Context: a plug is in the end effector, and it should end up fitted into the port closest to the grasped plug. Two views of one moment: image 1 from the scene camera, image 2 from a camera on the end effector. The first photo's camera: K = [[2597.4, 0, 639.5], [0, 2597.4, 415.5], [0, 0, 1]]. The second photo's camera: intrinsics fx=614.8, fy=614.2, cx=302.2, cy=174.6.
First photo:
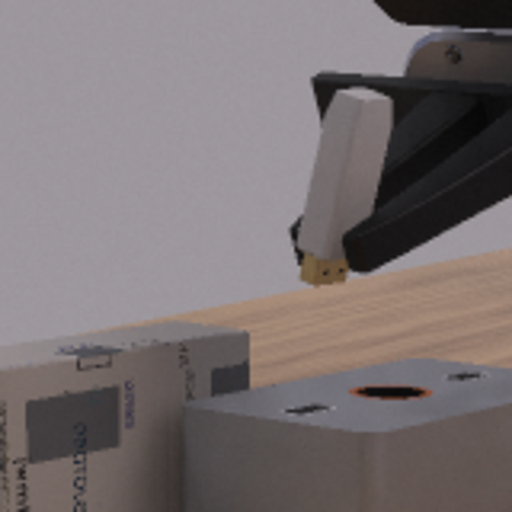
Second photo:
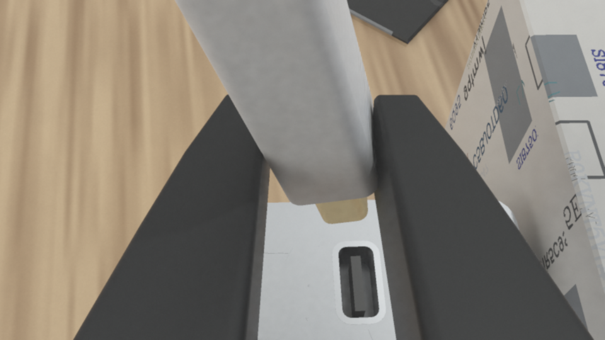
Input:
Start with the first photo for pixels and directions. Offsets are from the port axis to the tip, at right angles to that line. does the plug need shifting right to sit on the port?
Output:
no

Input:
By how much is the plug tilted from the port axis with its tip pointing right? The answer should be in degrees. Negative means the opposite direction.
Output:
-12

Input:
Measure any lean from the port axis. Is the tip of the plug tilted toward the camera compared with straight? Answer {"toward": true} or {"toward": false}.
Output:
{"toward": false}

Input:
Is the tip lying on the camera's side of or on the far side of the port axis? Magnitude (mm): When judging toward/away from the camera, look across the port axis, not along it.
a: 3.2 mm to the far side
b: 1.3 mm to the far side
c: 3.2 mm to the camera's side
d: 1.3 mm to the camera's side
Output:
c
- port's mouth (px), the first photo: [308, 409]
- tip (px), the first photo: [322, 280]
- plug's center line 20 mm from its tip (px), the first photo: [340, 202]
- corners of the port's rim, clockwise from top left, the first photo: [281, 411], [314, 404], [334, 407], [301, 414]
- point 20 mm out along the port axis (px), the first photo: [308, 328]
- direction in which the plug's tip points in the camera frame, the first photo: [-0.25, 0.92, 0.30]
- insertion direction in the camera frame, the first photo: [-0.03, 0.98, 0.17]
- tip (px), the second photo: [343, 179]
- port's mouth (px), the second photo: [358, 281]
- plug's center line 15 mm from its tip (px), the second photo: [316, 108]
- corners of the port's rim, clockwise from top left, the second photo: [337, 247], [372, 246], [380, 317], [342, 318]
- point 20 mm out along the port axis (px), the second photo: [369, 226]
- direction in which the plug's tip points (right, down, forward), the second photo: [0.25, 0.51, 0.83]
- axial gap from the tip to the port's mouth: 32.2 mm
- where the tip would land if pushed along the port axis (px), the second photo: [332, 278]
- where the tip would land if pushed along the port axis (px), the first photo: [320, 412]

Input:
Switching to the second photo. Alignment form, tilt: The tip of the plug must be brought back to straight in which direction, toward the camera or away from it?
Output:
The tip must be brought back 3° toward the camera.
